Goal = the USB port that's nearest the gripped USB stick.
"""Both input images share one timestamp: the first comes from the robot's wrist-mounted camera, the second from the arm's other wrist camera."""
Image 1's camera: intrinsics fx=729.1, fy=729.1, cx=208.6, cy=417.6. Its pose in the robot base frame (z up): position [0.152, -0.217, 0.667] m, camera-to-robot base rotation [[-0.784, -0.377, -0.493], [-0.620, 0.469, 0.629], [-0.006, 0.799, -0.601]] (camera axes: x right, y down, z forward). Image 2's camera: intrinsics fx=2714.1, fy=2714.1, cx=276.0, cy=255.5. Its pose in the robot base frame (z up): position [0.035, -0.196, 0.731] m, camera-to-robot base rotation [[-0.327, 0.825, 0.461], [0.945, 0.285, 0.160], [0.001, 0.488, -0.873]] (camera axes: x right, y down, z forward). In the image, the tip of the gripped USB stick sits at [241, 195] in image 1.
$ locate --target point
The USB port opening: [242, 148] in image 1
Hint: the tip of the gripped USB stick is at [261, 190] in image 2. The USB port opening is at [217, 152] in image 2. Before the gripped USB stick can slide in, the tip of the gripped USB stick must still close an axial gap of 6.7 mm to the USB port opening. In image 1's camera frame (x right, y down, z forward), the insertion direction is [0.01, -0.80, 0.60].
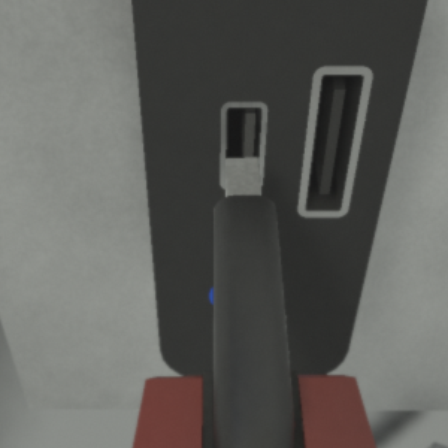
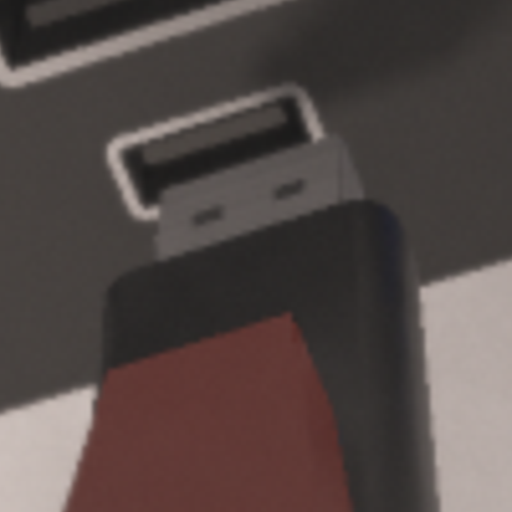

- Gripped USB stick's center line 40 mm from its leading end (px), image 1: [250, 427]
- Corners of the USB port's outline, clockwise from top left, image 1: [226, 107], [262, 107], [257, 185], [225, 185]
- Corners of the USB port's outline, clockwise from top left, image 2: [115, 149], [295, 92], [319, 155], [142, 210]
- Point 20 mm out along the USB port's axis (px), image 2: [211, 307]
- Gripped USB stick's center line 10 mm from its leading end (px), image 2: [260, 268]
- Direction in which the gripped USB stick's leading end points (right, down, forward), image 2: [0.00, -0.49, 0.87]
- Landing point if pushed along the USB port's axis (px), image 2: [261, 142]
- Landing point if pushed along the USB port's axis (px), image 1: [240, 166]
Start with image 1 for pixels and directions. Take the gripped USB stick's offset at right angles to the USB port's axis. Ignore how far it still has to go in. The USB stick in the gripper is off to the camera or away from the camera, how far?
Away from the camera, 2.9 mm.
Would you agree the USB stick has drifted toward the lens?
No
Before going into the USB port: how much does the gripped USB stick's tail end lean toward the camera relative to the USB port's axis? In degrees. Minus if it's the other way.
0.0
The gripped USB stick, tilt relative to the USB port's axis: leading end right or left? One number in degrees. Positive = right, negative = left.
-0.2
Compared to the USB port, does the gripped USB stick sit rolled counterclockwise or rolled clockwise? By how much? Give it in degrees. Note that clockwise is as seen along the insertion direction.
Counterclockwise, 0.9°
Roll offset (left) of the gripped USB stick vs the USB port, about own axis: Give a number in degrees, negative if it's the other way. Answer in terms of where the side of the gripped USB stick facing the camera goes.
+0.9
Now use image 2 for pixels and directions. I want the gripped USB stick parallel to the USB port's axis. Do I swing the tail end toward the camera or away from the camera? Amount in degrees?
Away, 0.2°
